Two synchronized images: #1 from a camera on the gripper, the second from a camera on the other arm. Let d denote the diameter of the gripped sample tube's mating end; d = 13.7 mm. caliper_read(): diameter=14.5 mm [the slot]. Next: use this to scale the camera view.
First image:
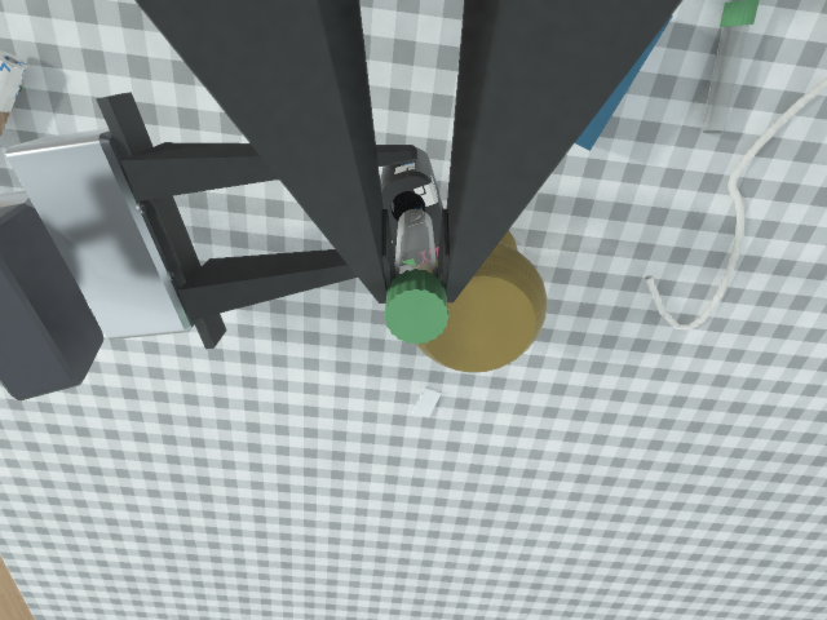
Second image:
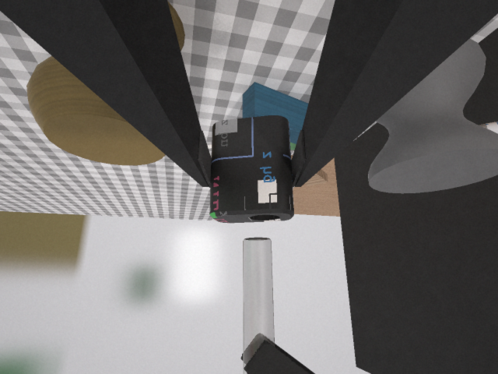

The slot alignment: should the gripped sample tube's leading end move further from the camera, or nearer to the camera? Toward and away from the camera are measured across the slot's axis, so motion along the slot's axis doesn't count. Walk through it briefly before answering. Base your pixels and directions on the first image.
The first image: leading end at (415, 224), slot at (408, 208)
The second image: leading end at (257, 238), slot at (264, 217)
Let g be the gap along the axis, d the offset away from the first image's camera, and s the offset to the right in the first image
s ≈ 2.8 mm
In the first image it looks 6.3 mm out along the axis: 0.31 g + 0.95 d - 0.02 s = 6.3
In the second image it looks 10.0 mm out along the axis: 0.98 g - 0.04 d + 0.19 s = 10.0
Solving: g = 9.8 mm, d = 3.5 mm
Answer: nearer

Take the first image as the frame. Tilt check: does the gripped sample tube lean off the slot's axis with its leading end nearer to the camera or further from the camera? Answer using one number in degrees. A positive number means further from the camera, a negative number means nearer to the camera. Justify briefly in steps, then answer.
If it were straight, the gripped sample tube would be seen about 20° from end-on
It's seen about 20° from end-on
Its back end leans 20 - 20 = 0°
Answer: 0

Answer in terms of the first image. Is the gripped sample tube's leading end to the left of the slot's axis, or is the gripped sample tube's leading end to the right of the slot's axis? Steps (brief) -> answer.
Leading end at (415, 224), slot at (408, 208)
Gap along the axis ≈ 9.8 mm
Pushed straight in, it lands at (415, 216)
Its miss has a component of 6.6 px to the right
Scale that way ≈ 2.41 px/mm
Offset = 6.6 / 2.41 = 2.7 mm
Answer: right

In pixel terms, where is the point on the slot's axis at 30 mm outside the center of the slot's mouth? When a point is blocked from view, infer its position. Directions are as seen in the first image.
(407, 234)

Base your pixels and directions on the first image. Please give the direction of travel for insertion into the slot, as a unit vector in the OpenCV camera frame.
[0.00, -0.50, 0.87]

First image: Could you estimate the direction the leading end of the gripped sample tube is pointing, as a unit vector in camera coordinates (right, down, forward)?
[0.00, -0.50, 0.87]

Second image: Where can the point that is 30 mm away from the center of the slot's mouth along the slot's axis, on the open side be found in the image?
(266, 283)

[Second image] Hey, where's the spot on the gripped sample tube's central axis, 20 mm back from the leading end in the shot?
(257, 283)

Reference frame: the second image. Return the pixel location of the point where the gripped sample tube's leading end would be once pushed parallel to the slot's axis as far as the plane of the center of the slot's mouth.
(256, 218)

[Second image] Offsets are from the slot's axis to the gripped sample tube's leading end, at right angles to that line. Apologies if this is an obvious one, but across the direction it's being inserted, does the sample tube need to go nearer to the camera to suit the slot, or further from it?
nearer

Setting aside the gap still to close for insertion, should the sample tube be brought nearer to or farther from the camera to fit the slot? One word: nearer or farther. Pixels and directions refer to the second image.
nearer
